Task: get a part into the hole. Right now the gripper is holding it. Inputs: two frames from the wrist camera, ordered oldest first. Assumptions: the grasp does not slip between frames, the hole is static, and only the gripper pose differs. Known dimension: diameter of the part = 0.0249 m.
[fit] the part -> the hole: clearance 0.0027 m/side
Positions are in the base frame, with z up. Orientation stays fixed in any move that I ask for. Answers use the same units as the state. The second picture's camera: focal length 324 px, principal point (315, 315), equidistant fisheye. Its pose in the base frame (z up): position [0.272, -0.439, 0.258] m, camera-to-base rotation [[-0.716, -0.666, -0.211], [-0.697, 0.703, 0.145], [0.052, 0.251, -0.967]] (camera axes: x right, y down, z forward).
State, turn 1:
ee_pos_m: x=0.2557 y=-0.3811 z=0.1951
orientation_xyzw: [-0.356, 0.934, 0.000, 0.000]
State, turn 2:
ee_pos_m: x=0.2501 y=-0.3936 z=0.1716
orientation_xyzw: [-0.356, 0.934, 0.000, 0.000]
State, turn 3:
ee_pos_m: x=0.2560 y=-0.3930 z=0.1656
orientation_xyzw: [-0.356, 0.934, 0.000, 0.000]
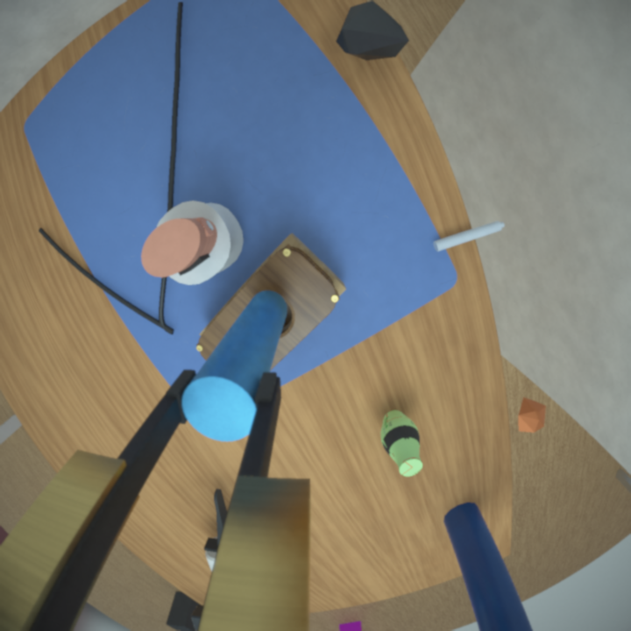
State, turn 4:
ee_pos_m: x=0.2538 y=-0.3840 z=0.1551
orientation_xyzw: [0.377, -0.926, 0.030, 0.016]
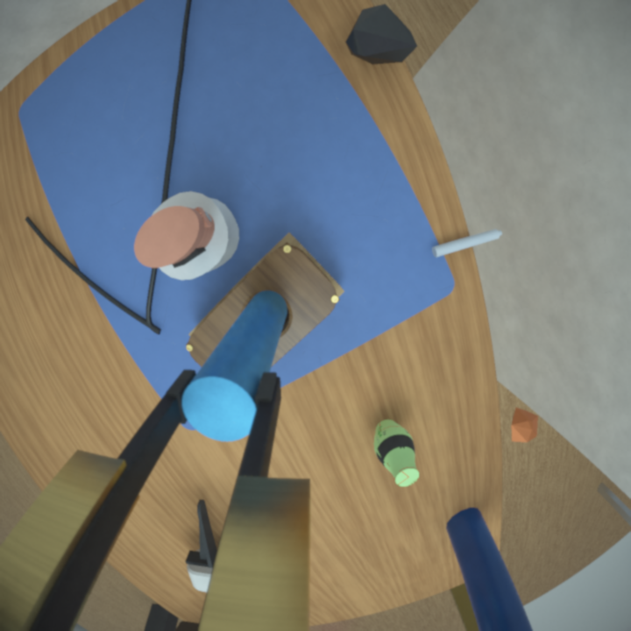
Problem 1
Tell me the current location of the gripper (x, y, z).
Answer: x=0.2538 y=-0.3840 z=0.1551
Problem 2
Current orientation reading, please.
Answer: [0.377, -0.926, 0.030, 0.016]
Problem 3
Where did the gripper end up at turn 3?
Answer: x=0.2560 y=-0.3930 z=0.1656
